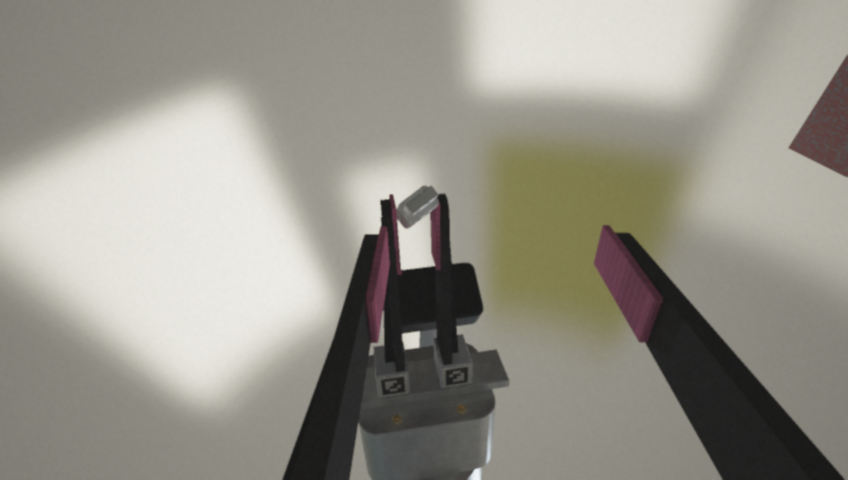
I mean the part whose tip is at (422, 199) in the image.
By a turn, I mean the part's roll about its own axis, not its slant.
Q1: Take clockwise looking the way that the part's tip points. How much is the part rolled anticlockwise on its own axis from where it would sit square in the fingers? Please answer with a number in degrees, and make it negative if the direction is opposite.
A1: -31
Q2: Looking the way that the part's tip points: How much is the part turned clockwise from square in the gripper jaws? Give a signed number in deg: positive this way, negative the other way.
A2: 31
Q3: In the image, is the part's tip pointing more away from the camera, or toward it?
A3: Toward
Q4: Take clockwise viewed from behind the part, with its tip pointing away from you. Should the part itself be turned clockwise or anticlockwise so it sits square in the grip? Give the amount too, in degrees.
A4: 31 degrees anticlockwise
